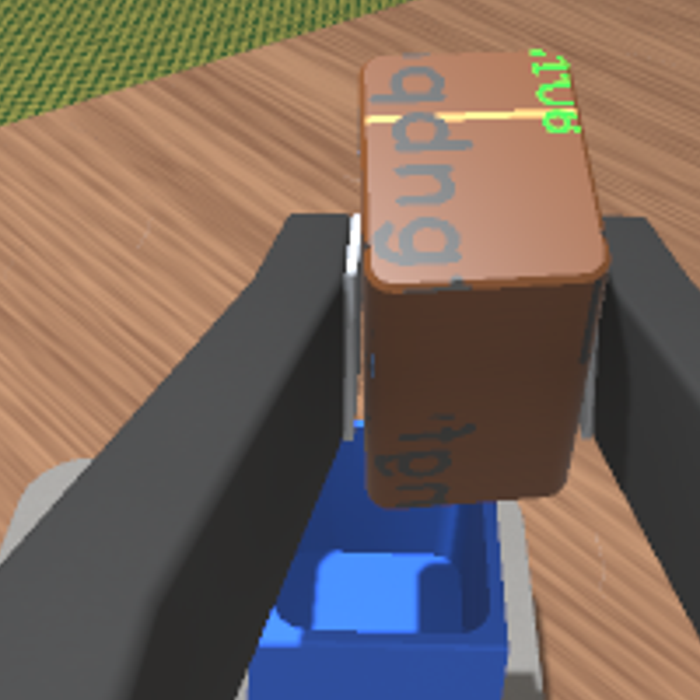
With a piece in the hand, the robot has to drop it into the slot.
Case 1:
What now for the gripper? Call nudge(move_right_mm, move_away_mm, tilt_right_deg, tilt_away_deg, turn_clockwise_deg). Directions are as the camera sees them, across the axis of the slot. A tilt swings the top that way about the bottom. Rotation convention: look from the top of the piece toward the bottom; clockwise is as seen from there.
nudge(-7.1, -1.5, 2, 20, 4)
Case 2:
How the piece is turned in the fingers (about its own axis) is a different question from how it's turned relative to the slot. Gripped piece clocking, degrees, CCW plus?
+4°
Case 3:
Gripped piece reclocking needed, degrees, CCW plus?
-4°
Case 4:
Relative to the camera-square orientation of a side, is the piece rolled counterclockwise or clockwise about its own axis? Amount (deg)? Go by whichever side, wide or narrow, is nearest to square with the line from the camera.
counterclockwise, 9°
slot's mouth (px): (384, 520)
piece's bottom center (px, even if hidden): (458, 382)
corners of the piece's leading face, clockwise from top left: (365, 285), (532, 276), (565, 493), (371, 508)
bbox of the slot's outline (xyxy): [269, 424, 492, 634]
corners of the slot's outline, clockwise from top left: (294, 424), (477, 432), (492, 634), (269, 628)
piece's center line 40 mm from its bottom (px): (475, 171)
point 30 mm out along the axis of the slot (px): (408, 324)
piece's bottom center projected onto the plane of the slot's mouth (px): (440, 517)
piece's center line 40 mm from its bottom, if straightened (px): (498, 94)
